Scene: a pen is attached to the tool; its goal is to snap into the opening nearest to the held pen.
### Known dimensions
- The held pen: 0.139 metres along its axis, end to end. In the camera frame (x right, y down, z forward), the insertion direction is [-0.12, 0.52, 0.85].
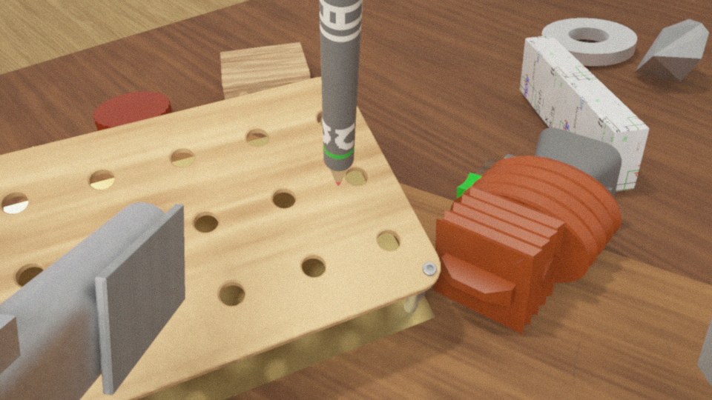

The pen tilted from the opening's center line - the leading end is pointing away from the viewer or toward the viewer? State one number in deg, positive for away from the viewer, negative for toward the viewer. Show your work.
Leading end at (338, 184)
50 mm back along its center line: (340, 61)
If it were straight, that would be at (362, 50)
The difference has a component of 14.0 px toward the viewer
At about 3.67 px/mm, that's 14.0 / 3.67 = 3.8 mm
Its tail end leans asin(3.8 / 50) = 4° that way, so its leading end points away from the viewer
=> 4
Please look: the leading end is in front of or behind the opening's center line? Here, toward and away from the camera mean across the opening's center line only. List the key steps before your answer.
Leading end at (338, 184), opening at (314, 265)
Gap along the axis ≈ 46.5 mm
Pushed straight in, it lands at (324, 260)
Its miss has a component of 6.1 px away from the viewer
Scale that way ≈ 2.76 px/mm
Offset = 6.1 / 2.76 = 2.2 mm
=> behind
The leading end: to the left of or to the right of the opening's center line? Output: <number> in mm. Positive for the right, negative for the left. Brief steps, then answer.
Leading end at (338, 184), opening at (314, 265)
Gap along the axis ≈ 46.5 mm
Pushed straight in, it lands at (324, 260)
Its miss has a component of 9.7 px to the right
Scale that way ≈ 3.07 px/mm
Offset = 9.7 / 3.07 = 3.2 mm
=> 3.2
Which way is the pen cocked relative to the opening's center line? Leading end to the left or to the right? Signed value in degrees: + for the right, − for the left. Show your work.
Leading end at (338, 184)
50 mm back along its center line: (340, 61)
If it were straight, that would be at (362, 50)
The difference has a component of 20.2 px to the left
At about 5.03 px/mm, that's 20.2 / 5.03 = 4.0 mm
Its tail end leans asin(4.0 / 50) = 5° that way, so its leading end points to the right
=> 5
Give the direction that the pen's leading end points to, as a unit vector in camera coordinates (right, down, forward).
[-0.03, 0.46, 0.89]
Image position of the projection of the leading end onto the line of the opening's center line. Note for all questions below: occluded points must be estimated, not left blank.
(325, 189)
